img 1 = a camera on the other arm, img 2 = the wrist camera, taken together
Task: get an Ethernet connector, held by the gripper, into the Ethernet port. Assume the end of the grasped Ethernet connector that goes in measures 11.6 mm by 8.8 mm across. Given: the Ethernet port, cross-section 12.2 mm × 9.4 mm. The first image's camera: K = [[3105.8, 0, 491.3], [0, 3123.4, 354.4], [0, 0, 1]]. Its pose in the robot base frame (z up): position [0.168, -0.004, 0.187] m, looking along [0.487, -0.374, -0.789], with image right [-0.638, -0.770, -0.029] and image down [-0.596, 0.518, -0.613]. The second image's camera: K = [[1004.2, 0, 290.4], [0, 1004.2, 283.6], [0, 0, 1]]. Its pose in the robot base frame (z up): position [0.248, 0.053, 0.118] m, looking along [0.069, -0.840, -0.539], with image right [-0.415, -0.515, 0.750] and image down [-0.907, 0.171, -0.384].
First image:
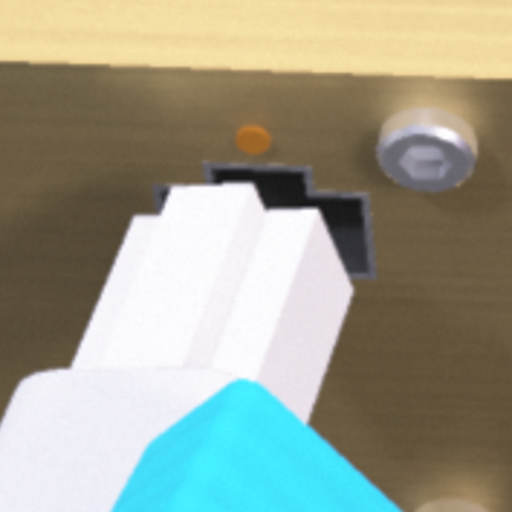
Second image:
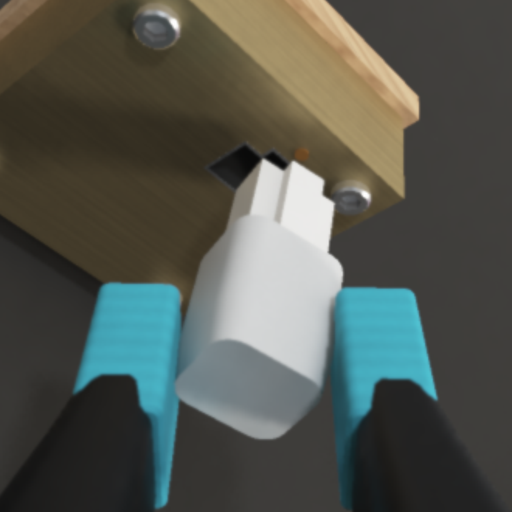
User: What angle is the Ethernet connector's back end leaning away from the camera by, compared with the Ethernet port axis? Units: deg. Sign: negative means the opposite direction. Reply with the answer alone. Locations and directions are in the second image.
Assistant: -8
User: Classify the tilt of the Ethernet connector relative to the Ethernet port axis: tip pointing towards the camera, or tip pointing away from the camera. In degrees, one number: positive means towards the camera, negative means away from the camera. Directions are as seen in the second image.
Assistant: -8
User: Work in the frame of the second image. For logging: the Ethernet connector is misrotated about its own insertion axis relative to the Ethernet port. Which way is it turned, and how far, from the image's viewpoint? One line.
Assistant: counterclockwise 15 degrees
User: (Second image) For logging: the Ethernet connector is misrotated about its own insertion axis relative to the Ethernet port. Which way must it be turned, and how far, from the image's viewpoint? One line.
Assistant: clockwise 15 degrees
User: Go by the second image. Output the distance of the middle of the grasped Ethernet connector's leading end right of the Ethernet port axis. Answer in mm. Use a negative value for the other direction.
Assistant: 4
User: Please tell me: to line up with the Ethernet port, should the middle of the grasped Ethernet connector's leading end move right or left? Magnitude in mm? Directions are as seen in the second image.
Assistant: left, 4 mm
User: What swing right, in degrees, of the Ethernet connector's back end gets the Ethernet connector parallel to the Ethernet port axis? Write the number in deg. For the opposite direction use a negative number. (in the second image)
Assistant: 4
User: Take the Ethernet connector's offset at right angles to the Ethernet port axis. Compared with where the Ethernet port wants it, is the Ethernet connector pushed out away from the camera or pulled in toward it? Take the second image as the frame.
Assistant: Pulled in
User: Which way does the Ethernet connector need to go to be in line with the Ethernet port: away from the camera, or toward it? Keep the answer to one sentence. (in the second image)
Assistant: It needs to go away from the camera.
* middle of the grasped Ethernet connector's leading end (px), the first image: (245, 250)
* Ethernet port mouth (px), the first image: (266, 232)
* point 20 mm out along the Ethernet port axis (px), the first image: (224, 501)
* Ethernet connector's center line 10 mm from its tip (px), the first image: (196, 378)
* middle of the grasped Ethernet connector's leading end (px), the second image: (285, 195)
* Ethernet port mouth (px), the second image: (256, 180)
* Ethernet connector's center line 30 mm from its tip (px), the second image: (254, 353)
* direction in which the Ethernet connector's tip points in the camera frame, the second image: [0.11, -0.66, 0.74]
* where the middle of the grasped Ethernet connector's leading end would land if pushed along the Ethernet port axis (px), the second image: (288, 162)
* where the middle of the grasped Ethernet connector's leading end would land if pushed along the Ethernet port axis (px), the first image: (258, 166)
